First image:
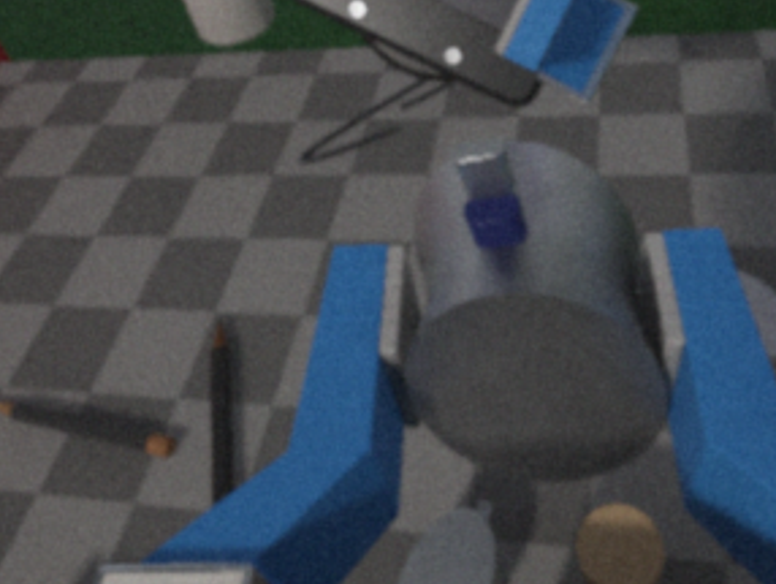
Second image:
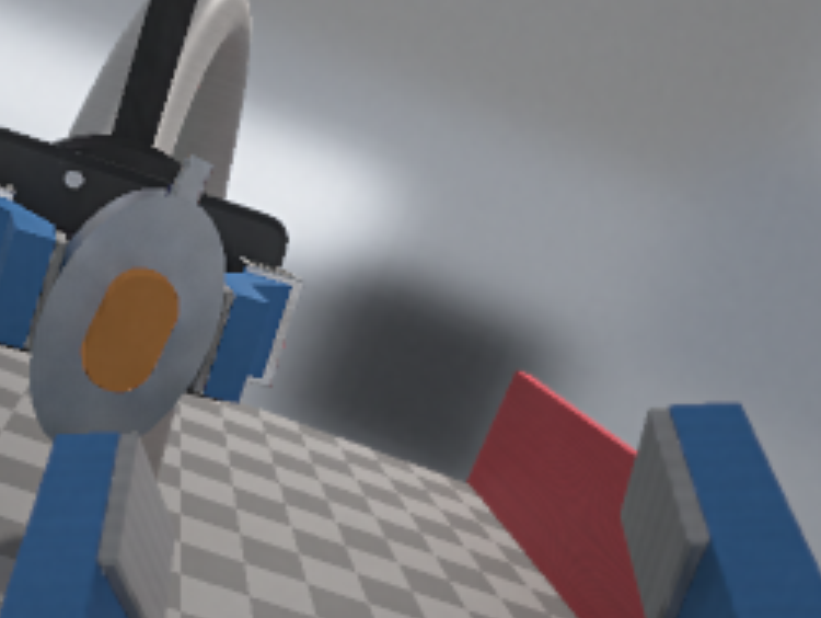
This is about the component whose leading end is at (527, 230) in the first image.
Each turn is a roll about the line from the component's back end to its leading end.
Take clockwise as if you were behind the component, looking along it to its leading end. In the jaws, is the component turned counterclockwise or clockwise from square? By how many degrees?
Counterclockwise, 8°

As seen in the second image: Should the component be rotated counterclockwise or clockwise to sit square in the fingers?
Counterclockwise

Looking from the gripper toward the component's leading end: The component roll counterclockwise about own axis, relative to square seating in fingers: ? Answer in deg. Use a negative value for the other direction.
8

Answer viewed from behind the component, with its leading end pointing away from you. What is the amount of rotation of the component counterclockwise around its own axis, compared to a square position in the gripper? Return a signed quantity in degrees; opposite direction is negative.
8
